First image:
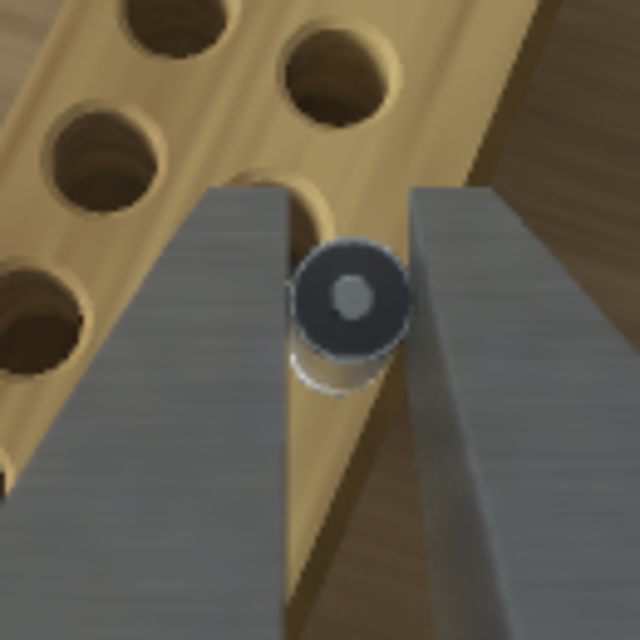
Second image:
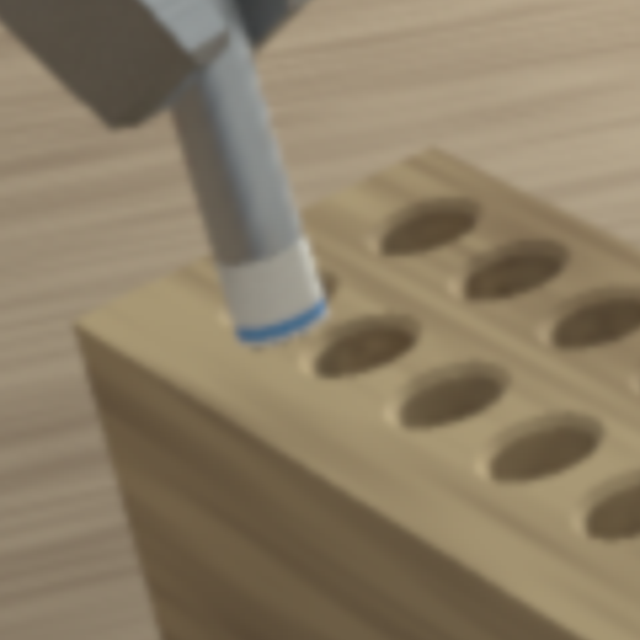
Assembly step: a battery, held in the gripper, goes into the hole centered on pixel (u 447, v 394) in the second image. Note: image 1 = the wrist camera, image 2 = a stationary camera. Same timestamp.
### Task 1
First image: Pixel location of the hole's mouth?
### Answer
(269,229)

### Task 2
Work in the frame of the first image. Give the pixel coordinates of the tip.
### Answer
(338,346)

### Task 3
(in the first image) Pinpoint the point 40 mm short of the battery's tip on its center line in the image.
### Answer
(350,305)

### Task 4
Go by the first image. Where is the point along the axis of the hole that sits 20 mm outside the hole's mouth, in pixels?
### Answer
(280,179)

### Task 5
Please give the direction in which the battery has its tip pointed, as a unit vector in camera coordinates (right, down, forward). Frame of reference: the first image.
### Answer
[0.00, 0.17, 0.99]

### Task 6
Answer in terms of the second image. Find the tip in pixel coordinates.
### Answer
(283,330)

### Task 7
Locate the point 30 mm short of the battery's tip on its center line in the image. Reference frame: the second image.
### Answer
(211,84)

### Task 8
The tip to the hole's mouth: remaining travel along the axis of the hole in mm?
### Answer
10.7 mm

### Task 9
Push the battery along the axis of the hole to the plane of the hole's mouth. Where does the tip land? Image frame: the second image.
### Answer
(305,413)

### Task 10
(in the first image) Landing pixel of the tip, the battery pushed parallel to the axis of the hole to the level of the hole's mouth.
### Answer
(329,364)

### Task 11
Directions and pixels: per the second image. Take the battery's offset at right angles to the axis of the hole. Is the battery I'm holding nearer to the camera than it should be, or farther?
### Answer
It's farther than it should be.

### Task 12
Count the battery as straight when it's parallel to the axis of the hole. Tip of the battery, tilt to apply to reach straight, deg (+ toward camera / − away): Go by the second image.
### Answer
-7°

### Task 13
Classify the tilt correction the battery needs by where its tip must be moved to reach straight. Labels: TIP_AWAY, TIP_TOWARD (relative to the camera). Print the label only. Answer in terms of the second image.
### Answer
TIP_AWAY
